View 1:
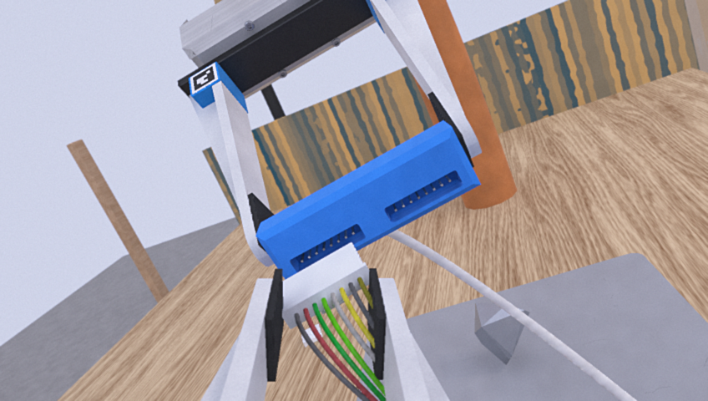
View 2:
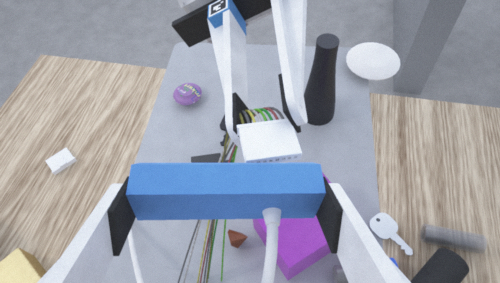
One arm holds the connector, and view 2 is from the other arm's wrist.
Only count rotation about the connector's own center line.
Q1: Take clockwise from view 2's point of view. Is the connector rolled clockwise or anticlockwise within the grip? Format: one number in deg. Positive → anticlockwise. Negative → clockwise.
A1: -29
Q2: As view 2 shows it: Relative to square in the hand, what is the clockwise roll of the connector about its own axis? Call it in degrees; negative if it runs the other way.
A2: 29
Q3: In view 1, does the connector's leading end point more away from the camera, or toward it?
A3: away
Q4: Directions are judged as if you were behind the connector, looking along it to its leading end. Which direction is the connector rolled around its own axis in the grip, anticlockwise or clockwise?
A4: anticlockwise
